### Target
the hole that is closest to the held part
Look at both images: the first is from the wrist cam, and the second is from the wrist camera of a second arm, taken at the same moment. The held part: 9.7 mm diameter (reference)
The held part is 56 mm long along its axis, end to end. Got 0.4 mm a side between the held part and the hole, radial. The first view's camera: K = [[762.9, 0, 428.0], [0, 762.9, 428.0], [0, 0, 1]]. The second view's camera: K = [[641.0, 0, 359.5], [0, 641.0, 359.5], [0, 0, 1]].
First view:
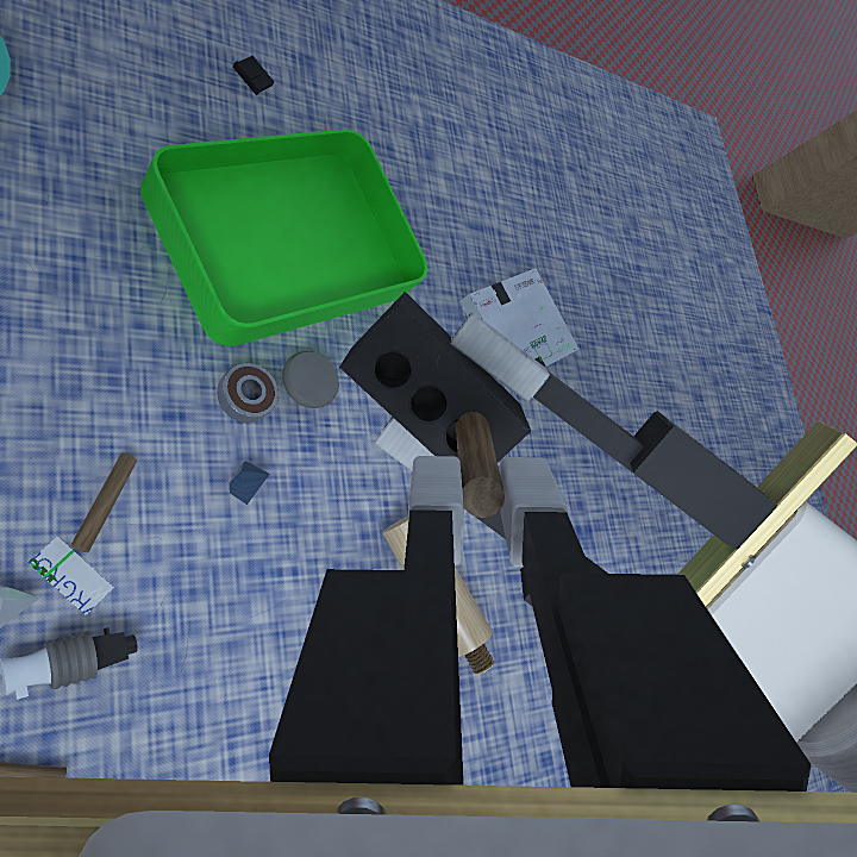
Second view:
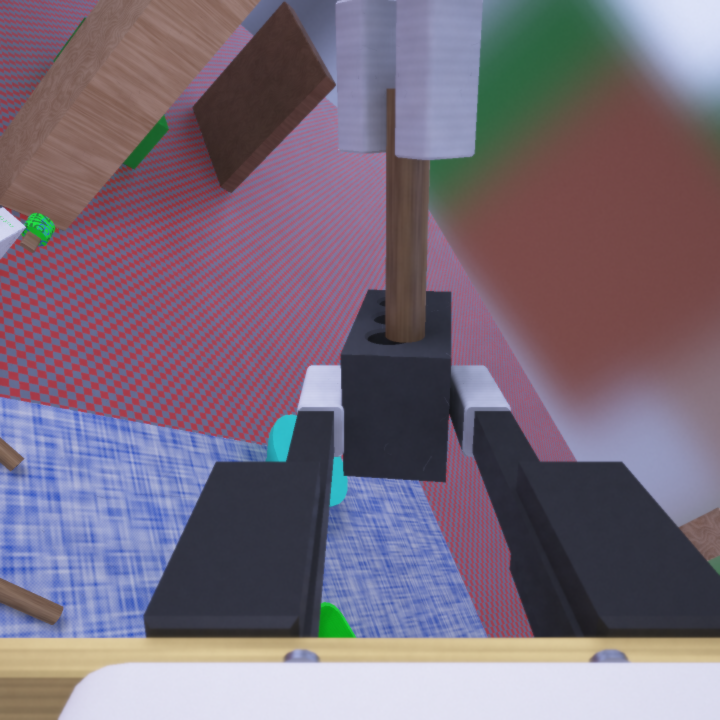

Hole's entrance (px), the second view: (388, 336)
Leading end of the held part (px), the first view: (472, 427)
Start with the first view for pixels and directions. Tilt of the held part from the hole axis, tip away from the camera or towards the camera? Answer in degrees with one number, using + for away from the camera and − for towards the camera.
0
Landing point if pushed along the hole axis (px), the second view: (405, 336)
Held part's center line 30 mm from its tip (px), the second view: (407, 212)
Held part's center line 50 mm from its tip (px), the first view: (481, 487)
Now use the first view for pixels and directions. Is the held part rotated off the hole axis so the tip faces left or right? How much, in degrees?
0 degrees
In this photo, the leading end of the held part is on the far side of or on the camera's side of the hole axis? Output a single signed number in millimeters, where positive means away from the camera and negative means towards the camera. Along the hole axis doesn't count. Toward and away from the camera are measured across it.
-3
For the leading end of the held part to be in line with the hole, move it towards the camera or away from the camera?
Away
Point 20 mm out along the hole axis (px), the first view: (466, 459)
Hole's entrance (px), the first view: (463, 437)
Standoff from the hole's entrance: 0 mm
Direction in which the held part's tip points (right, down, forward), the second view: [0.01, 0.92, 0.38]
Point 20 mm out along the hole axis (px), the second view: (389, 256)
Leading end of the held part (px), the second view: (405, 335)
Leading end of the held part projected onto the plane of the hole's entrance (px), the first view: (472, 427)
